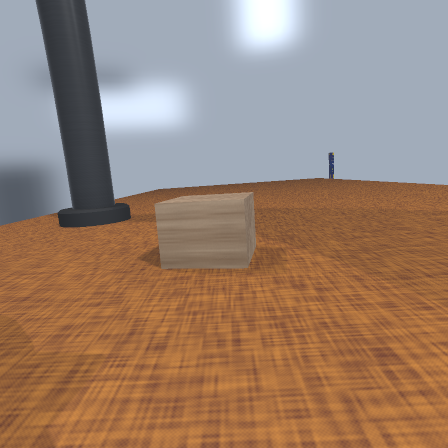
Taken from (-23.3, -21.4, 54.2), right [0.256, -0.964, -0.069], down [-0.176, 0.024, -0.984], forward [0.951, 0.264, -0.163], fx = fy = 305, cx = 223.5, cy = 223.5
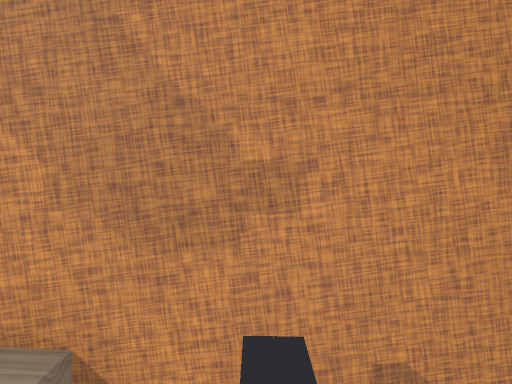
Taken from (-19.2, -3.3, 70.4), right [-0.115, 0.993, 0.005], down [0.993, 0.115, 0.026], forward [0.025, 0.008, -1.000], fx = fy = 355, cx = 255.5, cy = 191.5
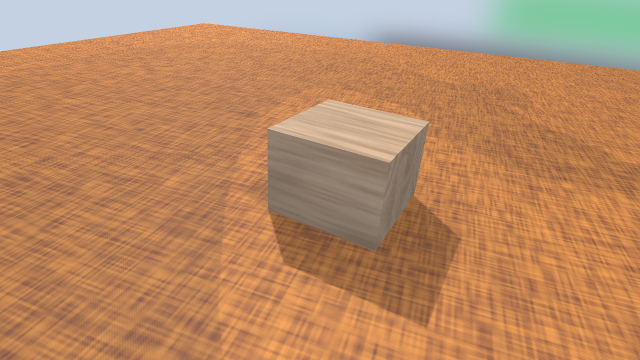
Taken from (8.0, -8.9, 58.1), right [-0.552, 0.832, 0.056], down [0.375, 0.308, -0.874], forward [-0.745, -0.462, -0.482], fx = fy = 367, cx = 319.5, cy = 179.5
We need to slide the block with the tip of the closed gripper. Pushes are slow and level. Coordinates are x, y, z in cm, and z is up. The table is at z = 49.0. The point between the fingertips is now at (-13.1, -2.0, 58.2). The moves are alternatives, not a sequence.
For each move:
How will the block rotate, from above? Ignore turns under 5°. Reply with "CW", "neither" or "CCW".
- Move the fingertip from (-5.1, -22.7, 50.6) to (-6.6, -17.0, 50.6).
CW
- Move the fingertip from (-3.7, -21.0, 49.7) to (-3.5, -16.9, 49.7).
CCW
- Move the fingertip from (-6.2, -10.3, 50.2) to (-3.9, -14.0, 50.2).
CW
